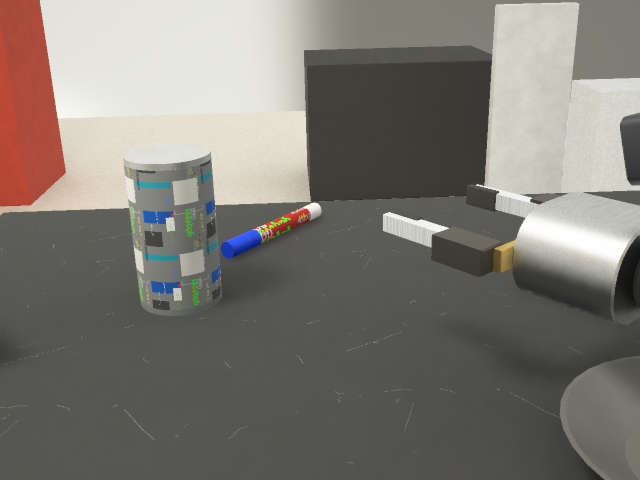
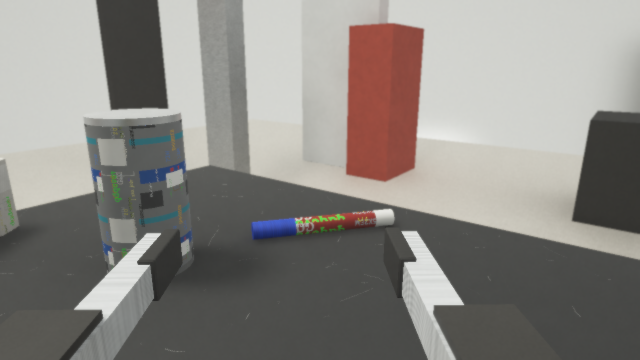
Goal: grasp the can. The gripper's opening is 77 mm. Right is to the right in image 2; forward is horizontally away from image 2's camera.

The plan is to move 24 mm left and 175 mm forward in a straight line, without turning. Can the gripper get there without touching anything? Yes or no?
Yes
